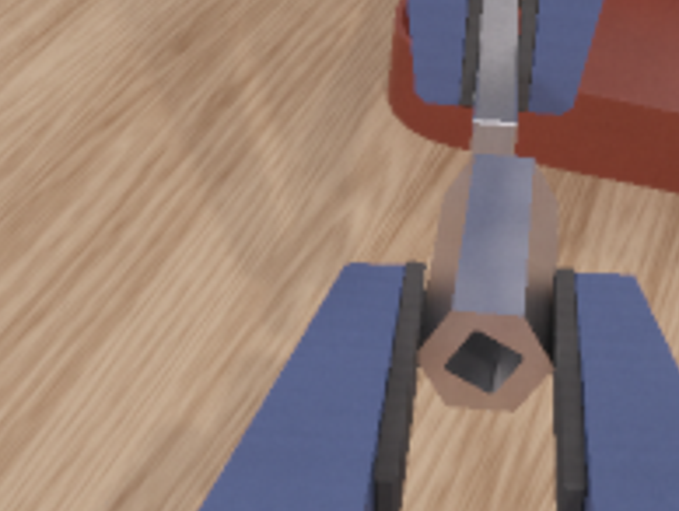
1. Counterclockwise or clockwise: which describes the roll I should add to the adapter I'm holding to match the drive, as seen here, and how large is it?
Counterclockwise, 28°.
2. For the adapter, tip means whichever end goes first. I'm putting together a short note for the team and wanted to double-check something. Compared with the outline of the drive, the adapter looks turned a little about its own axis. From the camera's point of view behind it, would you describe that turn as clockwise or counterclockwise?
Clockwise
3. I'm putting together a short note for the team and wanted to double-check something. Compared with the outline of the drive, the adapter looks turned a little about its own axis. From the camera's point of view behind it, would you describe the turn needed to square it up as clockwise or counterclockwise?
Counterclockwise
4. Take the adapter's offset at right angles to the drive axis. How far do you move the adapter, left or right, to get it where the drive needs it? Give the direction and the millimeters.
1 mm left
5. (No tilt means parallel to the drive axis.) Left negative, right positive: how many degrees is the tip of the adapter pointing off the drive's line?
2°
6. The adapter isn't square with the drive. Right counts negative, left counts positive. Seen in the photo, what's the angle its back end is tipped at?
2°
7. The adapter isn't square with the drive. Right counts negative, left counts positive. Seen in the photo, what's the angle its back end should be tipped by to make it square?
-2°
